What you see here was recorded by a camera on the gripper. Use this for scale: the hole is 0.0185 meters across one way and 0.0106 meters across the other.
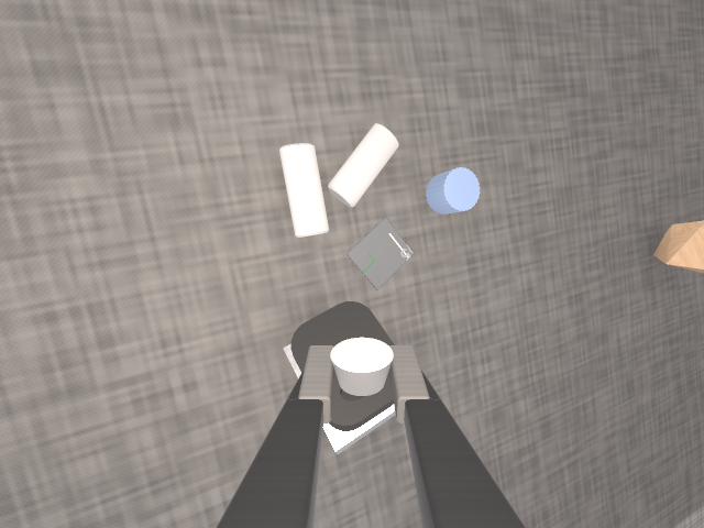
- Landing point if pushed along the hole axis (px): (361, 387)

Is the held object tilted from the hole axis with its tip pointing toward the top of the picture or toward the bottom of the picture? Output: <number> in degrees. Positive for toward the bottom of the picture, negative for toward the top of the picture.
-2.2
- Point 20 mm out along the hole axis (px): (360, 372)
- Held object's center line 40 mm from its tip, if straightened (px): (365, 353)

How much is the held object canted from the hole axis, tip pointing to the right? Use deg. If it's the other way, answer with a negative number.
+1.5

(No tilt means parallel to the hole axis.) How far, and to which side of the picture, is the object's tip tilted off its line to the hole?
1.5° to the right

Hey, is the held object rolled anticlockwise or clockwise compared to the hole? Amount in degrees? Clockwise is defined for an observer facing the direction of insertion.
Clockwise, 31.2 deg

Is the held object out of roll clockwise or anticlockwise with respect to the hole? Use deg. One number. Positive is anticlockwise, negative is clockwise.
-31.2
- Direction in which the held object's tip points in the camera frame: [0.03, 0.50, 0.87]
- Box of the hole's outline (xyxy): [340, 369, 378, 400]
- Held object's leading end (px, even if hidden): (361, 383)

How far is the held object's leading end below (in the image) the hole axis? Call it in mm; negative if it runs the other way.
+1.4

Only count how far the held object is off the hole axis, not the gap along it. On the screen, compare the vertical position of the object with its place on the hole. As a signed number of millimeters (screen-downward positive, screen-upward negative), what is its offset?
+1.4 mm
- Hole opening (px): (359, 384)
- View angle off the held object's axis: 10.0 deg
